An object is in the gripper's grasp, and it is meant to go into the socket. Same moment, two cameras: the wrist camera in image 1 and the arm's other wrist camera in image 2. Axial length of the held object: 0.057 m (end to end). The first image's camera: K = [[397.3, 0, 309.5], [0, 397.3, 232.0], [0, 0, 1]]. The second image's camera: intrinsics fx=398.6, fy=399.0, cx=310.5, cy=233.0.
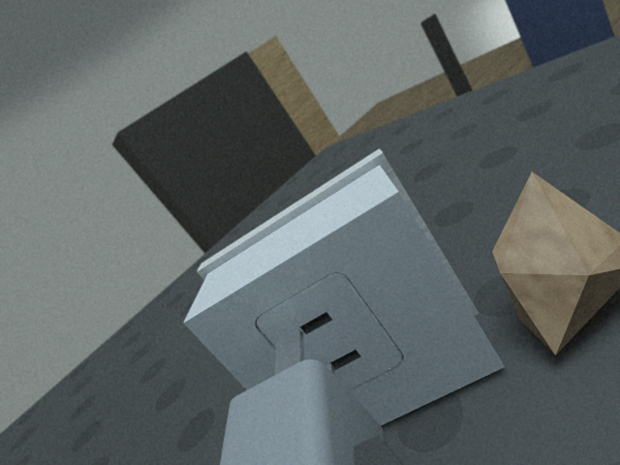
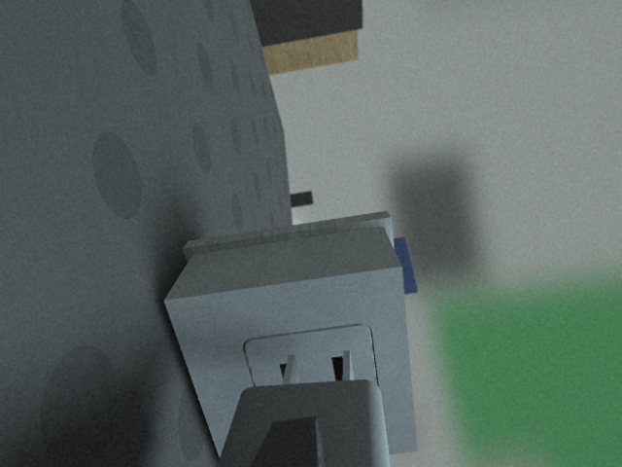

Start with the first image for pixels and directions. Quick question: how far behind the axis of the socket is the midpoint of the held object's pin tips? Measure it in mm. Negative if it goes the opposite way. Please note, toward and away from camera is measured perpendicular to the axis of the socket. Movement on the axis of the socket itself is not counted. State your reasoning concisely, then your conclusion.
The first image: tip at (305, 353), socket at (331, 342)
The second image: tip at (321, 362), socket at (313, 372)
Let g be the gap along the axis, d the offset away from the first image's camera, and s the offset to the right in the first image
s ≈ -5.9 mm
In the first image it looks 2.1 mm out along the axis: 0.62 g + 0.79 d + 0.04 s = 2.1
In the second image it looks -2.1 mm out along the axis: 0.67 g - 0.29 d + 0.69 s = -2.1
Solving: g = 3.2 mm, d = 0.5 mm
=> 0.5
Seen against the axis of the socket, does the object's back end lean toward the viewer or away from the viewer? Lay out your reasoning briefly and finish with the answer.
If it were straight, the object would be seen about 39° from end-on
It's seen about 44° from end-on
Its back end leans 44 - 39 = 5° away from the viewer, so its tip points toward the viewer
=> Away
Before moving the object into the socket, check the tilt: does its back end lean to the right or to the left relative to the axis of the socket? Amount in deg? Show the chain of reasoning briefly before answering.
Tip at (305, 353)
20 mm back along its center line: (309, 432)
If it were straight, that would be at (304, 426)
The difference has a component of 4.2 px to the right
At about 5.44 px/mm, that's 4.2 / 5.44 = 0.8 mm
Its back end leans asin(0.8 / 20) = 2° that way, so its tip points to the left
=> Right, 2°
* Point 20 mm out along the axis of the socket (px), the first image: (336, 409)
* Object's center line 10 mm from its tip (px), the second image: (317, 395)
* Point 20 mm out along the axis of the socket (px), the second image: (313, 443)
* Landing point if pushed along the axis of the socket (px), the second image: (320, 353)
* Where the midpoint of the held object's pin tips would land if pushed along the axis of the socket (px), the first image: (306, 344)
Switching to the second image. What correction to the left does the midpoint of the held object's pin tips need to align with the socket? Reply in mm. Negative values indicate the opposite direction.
2.0
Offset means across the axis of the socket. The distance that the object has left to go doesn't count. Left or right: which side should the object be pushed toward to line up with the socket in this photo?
left
